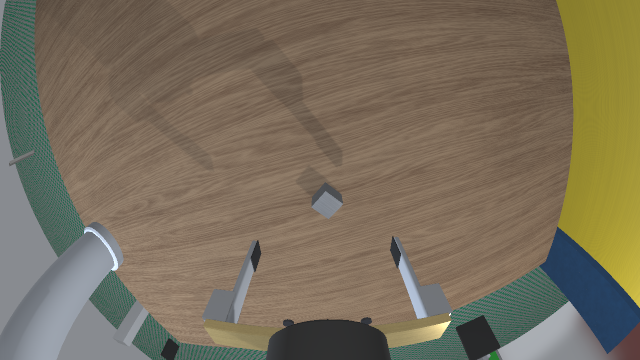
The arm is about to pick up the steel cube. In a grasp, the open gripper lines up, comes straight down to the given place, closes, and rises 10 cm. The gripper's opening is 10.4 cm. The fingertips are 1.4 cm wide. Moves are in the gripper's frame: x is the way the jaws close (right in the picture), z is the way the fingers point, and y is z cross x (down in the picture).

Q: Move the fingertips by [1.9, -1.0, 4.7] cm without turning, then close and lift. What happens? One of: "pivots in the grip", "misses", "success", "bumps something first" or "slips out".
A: success

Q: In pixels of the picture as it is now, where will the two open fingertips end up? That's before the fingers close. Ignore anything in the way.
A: [289, 207] and [398, 203]

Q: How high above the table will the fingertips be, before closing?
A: 1.2 cm

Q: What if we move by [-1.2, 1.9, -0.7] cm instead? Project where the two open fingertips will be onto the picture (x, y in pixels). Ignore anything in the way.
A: [248, 269] and [375, 268]

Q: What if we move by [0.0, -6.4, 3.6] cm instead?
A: [259, 155] and [386, 151]

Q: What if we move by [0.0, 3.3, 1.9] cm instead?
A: [270, 261] and [381, 258]

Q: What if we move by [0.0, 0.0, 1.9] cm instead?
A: [264, 233] and [385, 230]

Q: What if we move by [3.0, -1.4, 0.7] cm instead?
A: [296, 227] and [425, 220]

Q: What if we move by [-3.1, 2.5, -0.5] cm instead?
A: [230, 271] and [351, 272]

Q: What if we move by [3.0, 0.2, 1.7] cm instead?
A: [299, 236] and [417, 230]

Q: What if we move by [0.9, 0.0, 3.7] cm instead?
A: [278, 222] and [390, 219]
